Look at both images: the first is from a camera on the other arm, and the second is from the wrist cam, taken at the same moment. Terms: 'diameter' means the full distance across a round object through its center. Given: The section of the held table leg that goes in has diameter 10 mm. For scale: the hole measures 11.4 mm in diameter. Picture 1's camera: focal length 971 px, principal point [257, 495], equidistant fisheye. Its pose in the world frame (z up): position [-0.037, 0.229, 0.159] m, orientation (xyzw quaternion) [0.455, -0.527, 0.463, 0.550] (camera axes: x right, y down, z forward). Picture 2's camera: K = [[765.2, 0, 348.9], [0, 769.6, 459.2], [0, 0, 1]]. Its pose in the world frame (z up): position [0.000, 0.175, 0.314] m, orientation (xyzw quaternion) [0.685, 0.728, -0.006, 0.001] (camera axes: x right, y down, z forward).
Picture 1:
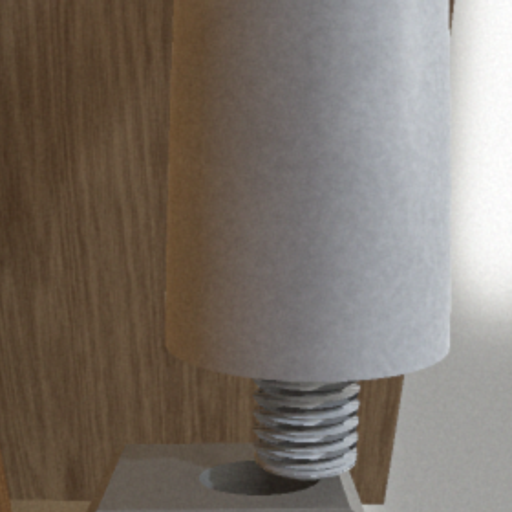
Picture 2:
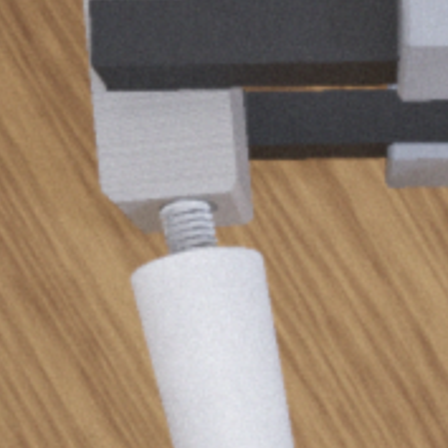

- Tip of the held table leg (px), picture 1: [305, 460]
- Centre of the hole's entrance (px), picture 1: [259, 476]
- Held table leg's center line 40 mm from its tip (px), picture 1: [311, 20]
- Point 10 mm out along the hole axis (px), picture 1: [259, 372]
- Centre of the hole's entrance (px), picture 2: [189, 208]
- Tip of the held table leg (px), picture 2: [184, 209]
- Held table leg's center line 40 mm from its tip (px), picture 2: [227, 412]
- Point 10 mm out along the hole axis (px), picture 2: [193, 258]
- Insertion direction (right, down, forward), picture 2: [-0.09, -1.00, -0.02]
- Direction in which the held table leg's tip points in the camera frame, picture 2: [-0.21, -0.98, -0.01]
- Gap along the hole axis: 1.5 mm
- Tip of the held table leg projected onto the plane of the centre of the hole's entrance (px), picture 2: [184, 201]
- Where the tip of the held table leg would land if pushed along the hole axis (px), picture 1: [304, 476]
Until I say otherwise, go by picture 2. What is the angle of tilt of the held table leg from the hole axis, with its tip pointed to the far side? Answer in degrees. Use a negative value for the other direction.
1
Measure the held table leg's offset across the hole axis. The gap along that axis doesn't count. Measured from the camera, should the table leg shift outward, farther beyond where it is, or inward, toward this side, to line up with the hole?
Outward
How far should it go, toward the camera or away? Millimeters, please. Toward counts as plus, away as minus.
-4.2 mm
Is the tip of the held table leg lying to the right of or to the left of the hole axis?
Left
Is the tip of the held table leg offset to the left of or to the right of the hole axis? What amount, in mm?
Left, 0.9 mm
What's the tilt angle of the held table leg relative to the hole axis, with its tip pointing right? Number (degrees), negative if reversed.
-7
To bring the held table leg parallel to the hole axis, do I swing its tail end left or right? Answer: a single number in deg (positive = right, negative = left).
-7
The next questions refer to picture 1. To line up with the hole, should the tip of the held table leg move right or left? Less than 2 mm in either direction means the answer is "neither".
Left
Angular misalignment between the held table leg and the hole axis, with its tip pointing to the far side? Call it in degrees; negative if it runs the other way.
7
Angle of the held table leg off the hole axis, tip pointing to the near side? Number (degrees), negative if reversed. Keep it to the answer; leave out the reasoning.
-7
